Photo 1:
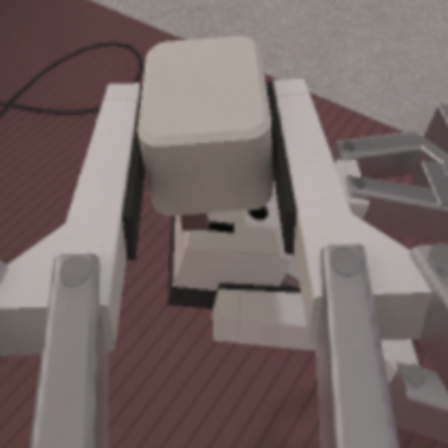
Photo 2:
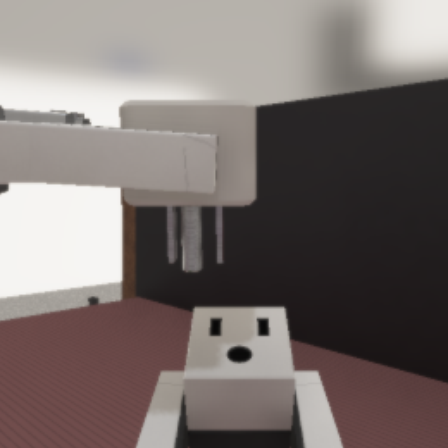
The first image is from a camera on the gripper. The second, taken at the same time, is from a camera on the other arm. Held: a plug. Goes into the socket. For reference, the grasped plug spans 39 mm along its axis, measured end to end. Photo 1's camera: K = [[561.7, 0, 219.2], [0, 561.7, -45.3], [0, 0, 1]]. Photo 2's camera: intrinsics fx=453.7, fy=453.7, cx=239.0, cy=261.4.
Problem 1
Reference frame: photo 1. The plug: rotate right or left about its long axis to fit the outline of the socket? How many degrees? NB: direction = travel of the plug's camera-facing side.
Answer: 0 deg
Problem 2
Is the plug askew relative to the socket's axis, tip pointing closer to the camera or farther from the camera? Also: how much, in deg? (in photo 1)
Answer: Farther, 6 deg
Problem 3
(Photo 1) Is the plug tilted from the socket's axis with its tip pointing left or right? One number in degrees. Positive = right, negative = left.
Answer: +16
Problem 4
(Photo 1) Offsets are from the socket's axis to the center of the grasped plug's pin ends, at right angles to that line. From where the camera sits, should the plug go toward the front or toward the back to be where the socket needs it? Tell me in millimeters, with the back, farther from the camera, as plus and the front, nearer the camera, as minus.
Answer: +14.2 mm
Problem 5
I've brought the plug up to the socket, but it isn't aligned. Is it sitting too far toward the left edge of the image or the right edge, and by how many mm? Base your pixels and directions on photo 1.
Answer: The left edge, 5.3 mm
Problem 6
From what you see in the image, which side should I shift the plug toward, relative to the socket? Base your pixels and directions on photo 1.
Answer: The right
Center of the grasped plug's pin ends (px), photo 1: [217, 202]
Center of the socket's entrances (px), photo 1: [237, 208]
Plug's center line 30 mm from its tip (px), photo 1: [206, 112]
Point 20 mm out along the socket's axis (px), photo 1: [256, 158]
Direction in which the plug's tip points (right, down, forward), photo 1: [0.07, 0.87, 0.50]
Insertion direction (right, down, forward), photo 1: [-0.23, 0.85, 0.47]
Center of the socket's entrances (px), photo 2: [239, 338]
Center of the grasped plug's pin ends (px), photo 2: [194, 265]
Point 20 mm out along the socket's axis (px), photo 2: [239, 272]
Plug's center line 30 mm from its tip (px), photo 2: [192, 145]
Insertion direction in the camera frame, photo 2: [0.00, 0.87, 0.50]
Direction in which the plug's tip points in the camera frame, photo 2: [0.00, 0.98, 0.21]
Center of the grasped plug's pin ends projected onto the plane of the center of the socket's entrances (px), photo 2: [197, 315]
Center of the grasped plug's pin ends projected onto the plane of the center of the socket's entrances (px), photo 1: [202, 243]
